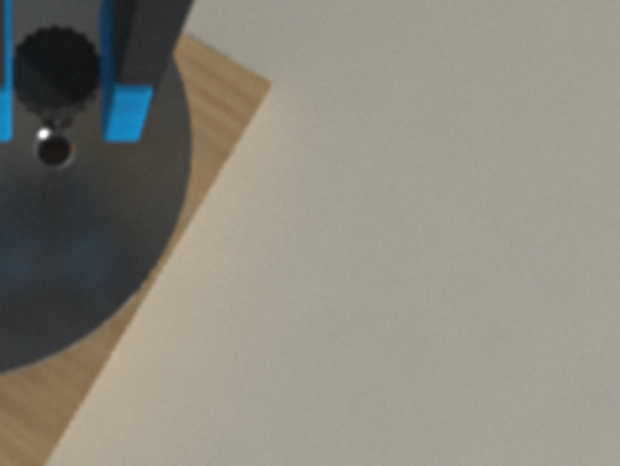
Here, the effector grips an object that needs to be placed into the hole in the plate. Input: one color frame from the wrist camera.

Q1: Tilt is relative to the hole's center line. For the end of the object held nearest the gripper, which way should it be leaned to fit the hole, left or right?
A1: right
